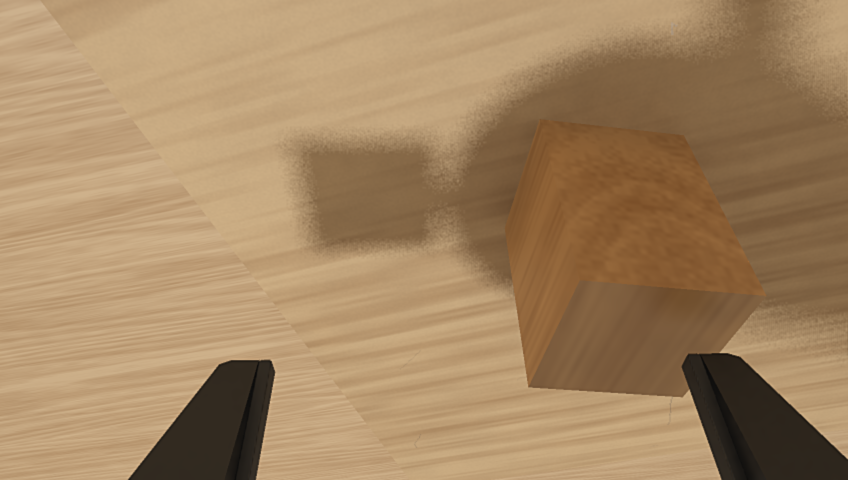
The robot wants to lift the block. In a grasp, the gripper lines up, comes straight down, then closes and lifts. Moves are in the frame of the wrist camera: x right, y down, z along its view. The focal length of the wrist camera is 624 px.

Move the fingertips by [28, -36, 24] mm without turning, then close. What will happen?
It's held firmly, and lifts cleanly.

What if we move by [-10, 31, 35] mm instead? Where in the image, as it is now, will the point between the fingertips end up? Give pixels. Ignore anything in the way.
[424, 464]

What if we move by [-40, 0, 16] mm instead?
[274, 346]
